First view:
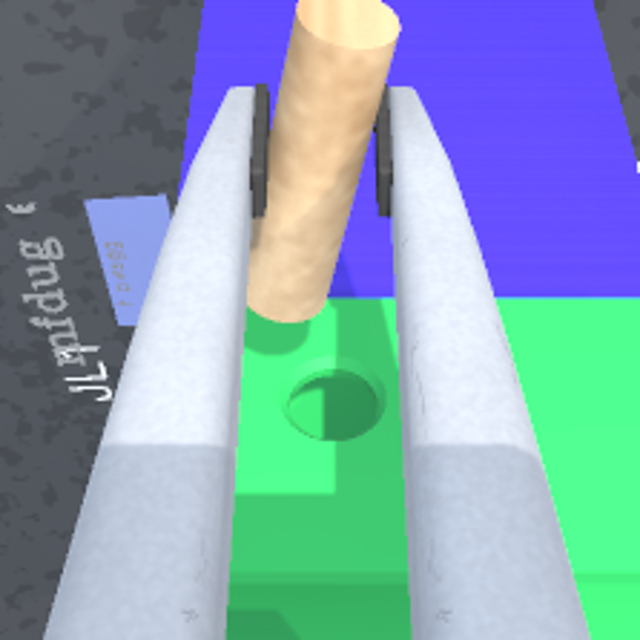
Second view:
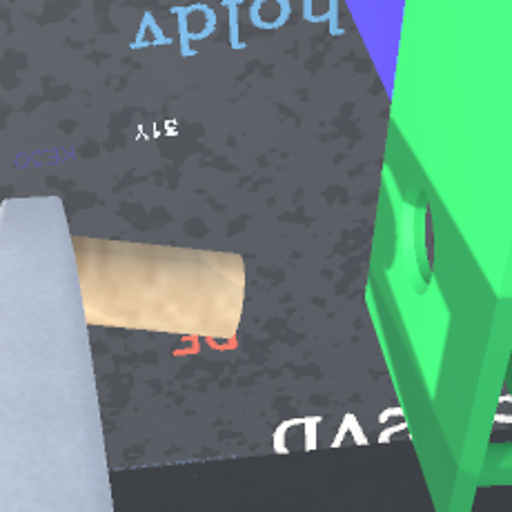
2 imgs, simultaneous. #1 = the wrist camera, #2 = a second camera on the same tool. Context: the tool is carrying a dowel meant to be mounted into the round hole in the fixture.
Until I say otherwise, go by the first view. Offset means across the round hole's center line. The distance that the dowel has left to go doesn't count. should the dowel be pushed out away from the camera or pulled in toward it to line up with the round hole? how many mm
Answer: pushed out away from the camera, 1.9 mm
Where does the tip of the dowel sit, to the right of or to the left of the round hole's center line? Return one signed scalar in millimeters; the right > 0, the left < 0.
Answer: -6.1
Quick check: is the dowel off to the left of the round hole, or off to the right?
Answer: It's off to the left.
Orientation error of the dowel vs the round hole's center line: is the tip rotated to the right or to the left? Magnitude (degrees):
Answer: Left, 11°
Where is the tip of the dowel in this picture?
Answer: (282, 289)
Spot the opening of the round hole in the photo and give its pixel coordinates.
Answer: (333, 397)
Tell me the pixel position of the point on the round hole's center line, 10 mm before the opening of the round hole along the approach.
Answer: (333, 346)
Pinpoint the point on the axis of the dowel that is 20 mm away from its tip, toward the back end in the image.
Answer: (313, 161)
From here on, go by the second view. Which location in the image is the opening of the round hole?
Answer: (417, 237)
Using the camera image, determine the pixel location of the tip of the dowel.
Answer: (233, 296)
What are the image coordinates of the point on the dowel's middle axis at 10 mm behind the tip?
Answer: (154, 287)
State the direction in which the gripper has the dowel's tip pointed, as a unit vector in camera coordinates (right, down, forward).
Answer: [0.99, 0.11, 0.06]
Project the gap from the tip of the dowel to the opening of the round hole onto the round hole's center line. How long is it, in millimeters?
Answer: 22.4 mm
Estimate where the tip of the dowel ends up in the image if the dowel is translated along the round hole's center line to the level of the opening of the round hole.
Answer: (414, 286)
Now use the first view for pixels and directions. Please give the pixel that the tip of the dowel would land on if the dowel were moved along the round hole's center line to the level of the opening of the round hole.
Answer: (286, 410)
